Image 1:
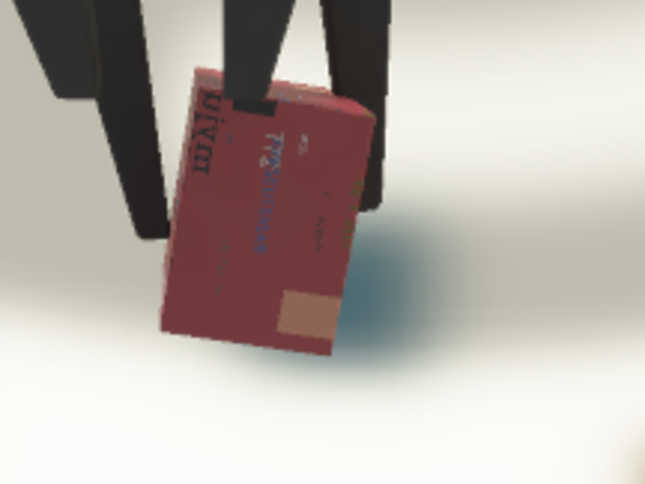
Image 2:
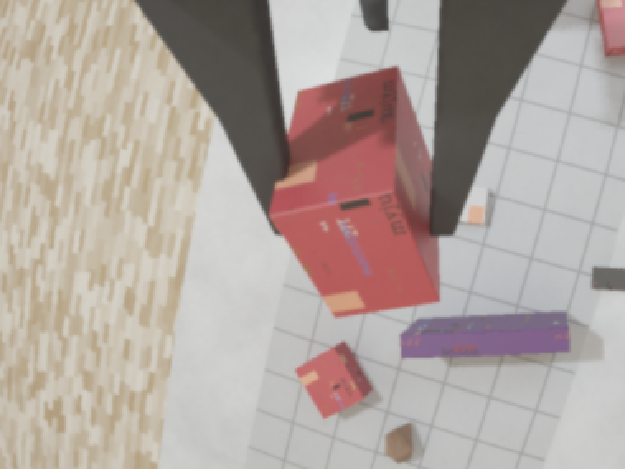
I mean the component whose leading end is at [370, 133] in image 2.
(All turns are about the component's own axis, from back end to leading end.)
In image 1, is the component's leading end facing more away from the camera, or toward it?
toward

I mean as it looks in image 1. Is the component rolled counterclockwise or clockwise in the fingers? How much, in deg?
17 degrees clockwise

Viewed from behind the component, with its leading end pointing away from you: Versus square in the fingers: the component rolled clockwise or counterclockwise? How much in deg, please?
17 degrees counterclockwise

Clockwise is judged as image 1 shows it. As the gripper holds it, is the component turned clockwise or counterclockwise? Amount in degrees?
17 degrees clockwise

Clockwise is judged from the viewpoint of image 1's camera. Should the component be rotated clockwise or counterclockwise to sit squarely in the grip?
counterclockwise
